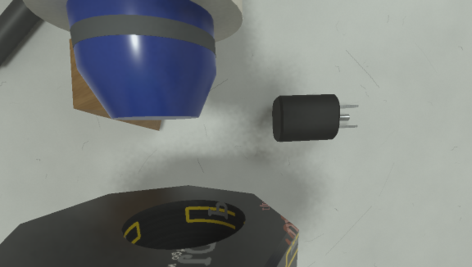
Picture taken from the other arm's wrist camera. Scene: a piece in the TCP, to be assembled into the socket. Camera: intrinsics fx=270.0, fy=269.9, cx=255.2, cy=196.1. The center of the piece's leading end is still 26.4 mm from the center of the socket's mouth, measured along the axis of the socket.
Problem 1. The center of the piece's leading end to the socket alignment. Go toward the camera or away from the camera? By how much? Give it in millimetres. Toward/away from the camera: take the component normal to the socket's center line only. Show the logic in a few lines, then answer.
Tip at [157, 118], socket at [186, 219]
Gap along the axis ≈ 26.4 mm
Pushed straight in, it lands at [168, 216]
Its miss has a component of 4.9 px away from the camera
Scale that way ≈ 1.39 px/mm
Offset = 4.9 / 1.39 = 3.5 mm
So: Toward, 3.5 mm
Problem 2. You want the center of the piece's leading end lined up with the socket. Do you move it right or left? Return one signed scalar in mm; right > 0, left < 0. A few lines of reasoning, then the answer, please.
Tip at [157, 118], socket at [186, 219]
Gap along the axis ≈ 26.4 mm
Pushed straight in, it lands at [168, 216]
Its miss has a component of 17.7 px left
Scale that way ≈ 3.79 px/mm
Offset = 17.7 / 3.79 = 4.7 mm
So: 4.7
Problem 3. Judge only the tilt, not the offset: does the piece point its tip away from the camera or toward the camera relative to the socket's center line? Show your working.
Tip at [157, 118]
20 mm back along its center line: [147, 27]
If it were straight, that would be at [146, 25]
The difference has a component of 2.1 px away from the camera
At about 1.18 px/mm, that's 2.1 / 1.18 = 1.8 mm
Its tail end leans asin(1.8 / 20) = 5° that way, so its tip points toward the camera
So: Toward
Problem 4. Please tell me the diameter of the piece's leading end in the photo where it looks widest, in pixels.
87 px
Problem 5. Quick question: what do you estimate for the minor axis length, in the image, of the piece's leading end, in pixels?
4 px
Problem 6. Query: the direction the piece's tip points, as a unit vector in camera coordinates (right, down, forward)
[0.03, 0.97, 0.25]
